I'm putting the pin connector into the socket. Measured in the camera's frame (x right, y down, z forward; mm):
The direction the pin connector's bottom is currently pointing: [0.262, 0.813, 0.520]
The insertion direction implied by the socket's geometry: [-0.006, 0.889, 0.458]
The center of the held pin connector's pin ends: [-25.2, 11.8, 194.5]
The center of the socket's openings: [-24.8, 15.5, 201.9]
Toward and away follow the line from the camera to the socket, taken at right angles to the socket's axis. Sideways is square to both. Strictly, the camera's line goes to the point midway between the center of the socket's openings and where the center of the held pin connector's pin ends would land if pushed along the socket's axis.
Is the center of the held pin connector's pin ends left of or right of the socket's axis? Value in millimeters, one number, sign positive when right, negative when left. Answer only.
-1.2
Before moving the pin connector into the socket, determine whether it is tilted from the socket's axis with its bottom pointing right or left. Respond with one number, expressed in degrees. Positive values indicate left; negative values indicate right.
-16
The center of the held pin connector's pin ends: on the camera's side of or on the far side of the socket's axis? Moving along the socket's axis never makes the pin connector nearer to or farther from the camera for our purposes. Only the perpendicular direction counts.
Camera's side
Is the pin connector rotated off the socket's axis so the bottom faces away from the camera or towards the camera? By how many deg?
3° away
